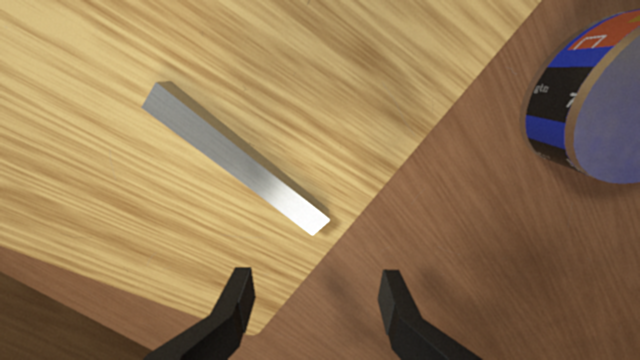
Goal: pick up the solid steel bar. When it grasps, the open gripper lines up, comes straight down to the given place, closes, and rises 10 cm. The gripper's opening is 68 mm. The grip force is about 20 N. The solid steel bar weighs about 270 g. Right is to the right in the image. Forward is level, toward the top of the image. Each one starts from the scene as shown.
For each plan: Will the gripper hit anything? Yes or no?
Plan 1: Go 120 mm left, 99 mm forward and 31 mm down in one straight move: No
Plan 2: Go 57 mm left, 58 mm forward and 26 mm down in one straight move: No
